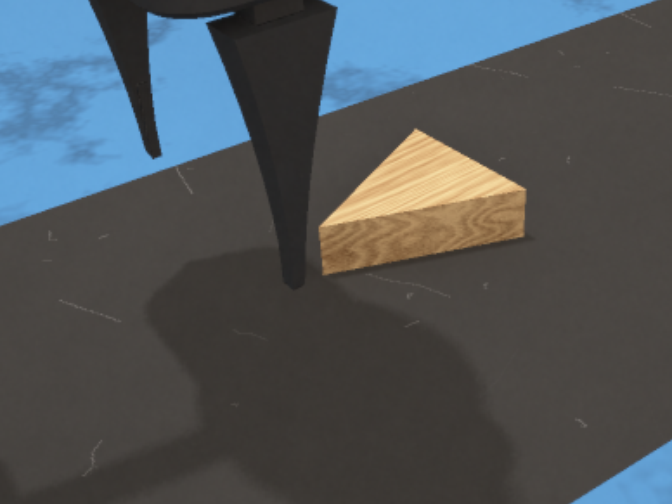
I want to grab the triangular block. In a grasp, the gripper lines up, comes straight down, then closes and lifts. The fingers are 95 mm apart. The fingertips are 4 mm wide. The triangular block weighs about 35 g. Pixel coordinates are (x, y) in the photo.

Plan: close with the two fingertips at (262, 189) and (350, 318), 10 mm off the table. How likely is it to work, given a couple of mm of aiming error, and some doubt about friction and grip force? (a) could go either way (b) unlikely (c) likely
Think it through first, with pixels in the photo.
Way in: clear.
Between the pads: nothing. They close 3 mm to the side of it.
Answer: b
